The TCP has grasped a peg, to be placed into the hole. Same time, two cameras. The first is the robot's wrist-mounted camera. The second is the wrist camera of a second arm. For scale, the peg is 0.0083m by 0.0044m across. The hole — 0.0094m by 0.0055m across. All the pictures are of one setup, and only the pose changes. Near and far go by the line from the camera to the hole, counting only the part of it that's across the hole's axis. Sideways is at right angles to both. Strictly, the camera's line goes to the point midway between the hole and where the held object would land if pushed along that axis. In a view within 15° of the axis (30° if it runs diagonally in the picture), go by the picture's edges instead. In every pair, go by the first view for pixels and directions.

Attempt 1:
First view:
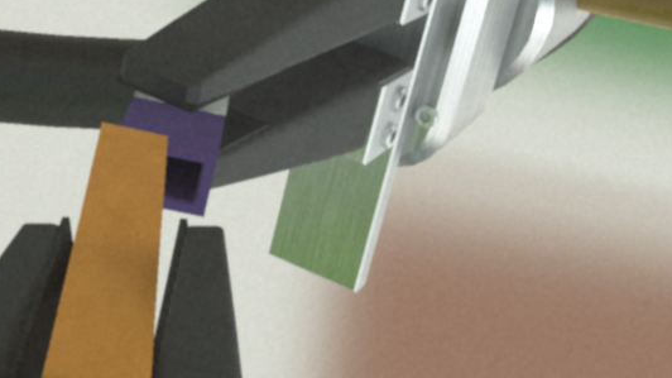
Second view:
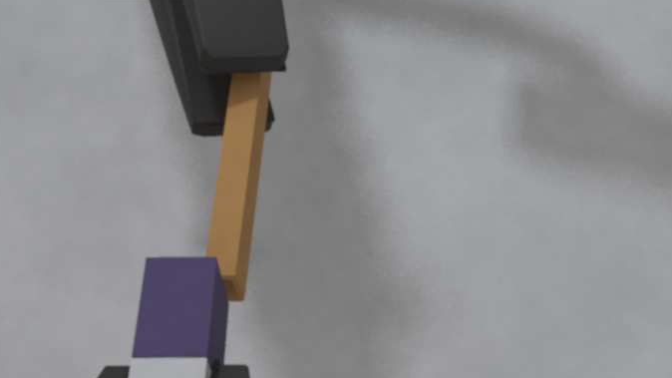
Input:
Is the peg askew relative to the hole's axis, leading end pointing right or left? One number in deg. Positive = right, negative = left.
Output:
-4

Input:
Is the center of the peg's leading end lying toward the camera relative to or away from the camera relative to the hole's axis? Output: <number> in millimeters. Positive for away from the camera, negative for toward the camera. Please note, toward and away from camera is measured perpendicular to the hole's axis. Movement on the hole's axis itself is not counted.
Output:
-3.4

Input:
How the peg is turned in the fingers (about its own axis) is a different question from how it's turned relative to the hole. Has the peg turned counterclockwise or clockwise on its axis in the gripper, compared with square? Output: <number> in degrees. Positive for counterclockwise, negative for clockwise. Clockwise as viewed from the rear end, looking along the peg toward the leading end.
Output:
-15

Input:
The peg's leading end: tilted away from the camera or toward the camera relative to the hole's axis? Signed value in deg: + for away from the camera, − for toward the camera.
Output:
+4

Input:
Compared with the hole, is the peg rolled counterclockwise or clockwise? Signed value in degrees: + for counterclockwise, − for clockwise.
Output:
-2

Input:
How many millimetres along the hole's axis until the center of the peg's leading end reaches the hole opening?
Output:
1.1 mm

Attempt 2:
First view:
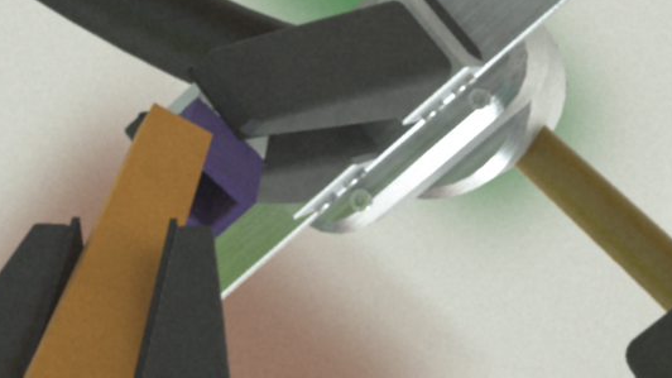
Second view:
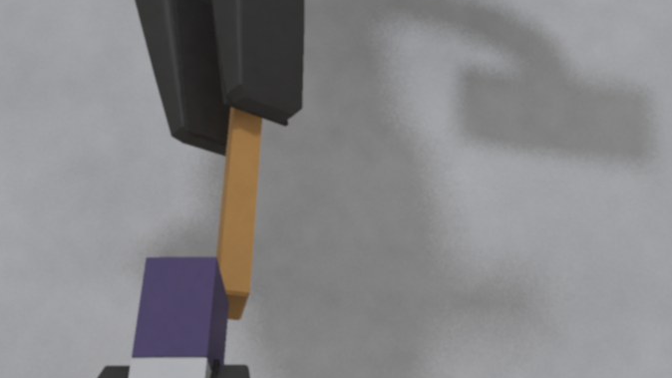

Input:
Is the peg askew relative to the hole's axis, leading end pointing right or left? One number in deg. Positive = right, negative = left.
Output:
0

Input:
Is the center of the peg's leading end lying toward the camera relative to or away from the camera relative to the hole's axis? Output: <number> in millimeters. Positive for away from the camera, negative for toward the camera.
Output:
-7.3

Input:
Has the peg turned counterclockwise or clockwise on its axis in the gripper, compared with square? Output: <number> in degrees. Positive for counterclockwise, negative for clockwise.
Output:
-31

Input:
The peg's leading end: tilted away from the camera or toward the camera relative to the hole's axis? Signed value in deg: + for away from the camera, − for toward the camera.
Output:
0

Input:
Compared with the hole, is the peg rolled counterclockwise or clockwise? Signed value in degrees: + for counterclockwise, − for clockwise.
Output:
+15

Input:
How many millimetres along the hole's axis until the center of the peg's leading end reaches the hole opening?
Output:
0.2 mm

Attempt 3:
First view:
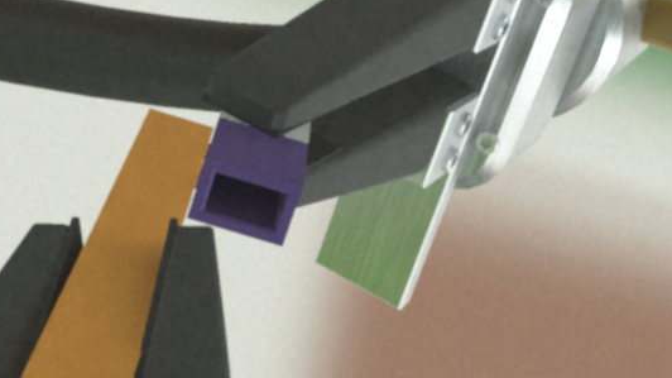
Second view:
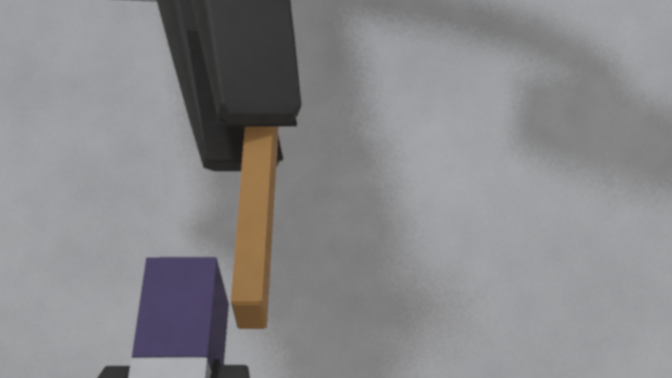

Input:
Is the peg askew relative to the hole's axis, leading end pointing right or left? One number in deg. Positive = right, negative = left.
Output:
0

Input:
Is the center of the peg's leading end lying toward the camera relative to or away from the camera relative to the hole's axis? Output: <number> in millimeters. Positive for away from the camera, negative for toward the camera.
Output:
-6.9

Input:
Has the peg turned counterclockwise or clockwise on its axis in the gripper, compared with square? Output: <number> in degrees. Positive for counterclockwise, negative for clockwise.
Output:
-17

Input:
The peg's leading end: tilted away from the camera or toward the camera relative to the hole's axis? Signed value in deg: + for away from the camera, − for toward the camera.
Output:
0

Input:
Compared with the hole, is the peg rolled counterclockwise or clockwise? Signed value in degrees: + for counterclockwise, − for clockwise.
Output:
0

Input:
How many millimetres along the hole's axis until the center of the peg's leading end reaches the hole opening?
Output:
0.2 mm

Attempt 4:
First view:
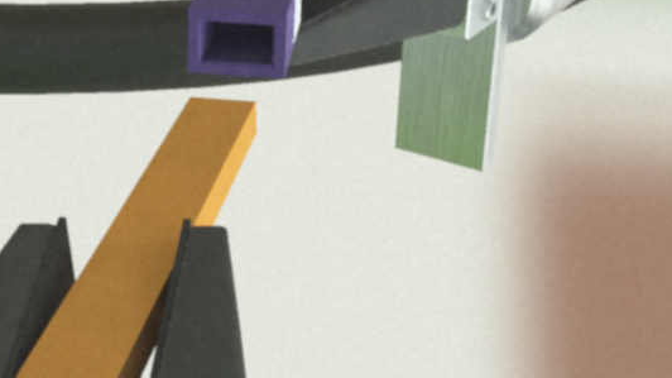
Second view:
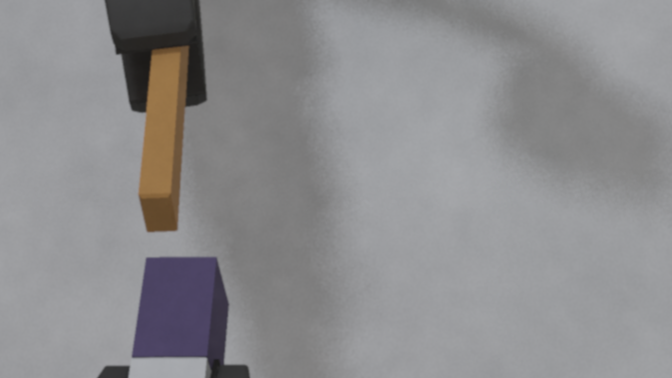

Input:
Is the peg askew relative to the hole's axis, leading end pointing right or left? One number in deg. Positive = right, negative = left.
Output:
+4

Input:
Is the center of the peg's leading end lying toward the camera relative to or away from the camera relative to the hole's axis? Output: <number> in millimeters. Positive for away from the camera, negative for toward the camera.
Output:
+5.1

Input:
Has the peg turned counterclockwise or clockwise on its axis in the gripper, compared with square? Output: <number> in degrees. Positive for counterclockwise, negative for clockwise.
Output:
0

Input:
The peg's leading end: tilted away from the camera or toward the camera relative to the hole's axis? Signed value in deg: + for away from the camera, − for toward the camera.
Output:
-6

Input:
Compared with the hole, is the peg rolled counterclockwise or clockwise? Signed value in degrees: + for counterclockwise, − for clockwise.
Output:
+3

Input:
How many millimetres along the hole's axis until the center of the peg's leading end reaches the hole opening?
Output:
10.5 mm

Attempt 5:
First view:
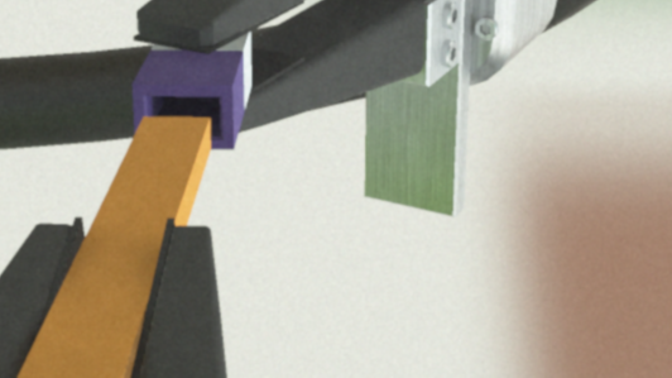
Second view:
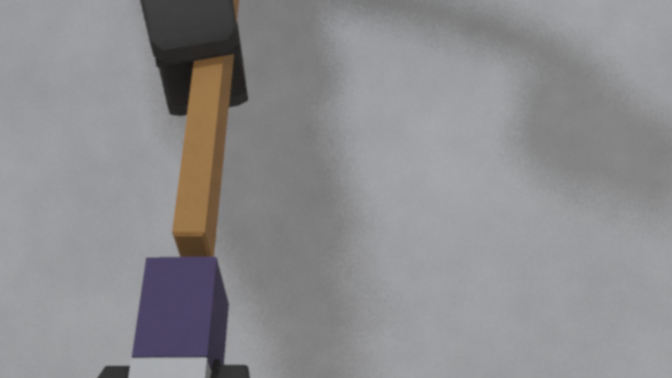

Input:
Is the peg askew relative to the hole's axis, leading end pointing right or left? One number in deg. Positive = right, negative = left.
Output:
0

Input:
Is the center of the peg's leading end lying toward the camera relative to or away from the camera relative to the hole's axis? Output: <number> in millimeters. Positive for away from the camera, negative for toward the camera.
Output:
0.0

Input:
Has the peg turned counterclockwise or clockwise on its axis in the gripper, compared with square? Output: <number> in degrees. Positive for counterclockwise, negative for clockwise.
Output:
0

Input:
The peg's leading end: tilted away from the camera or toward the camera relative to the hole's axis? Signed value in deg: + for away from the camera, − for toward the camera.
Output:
0

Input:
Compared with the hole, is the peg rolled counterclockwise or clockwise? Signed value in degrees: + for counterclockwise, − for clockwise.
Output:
0

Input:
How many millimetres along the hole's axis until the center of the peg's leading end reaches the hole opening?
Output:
4.8 mm

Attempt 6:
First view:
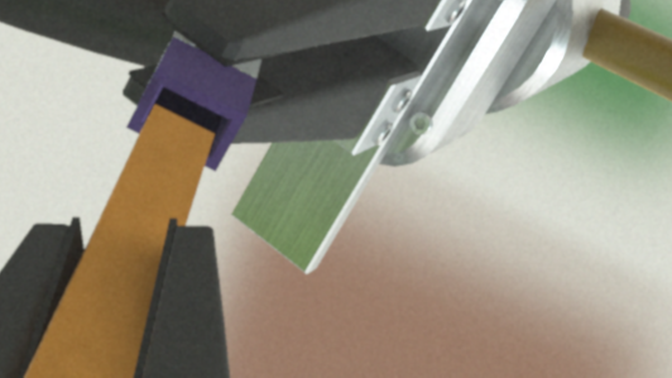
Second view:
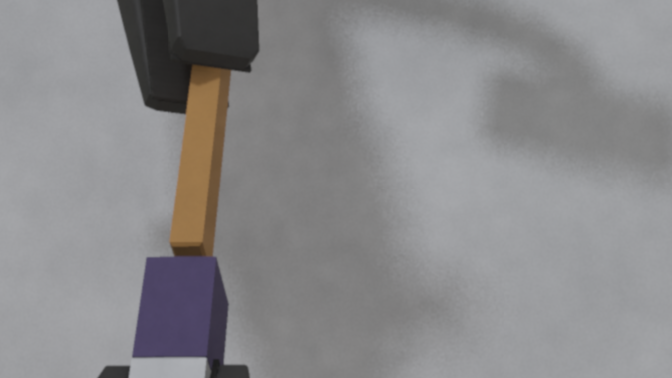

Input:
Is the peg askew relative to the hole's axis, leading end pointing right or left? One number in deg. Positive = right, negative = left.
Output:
0

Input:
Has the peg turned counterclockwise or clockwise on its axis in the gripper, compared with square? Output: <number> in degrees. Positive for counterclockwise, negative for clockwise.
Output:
-28

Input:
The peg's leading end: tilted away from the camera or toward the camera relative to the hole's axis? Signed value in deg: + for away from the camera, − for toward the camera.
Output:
0

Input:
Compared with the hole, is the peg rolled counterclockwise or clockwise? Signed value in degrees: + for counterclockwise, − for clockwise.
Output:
0

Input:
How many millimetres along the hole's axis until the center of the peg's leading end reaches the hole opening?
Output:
3.5 mm
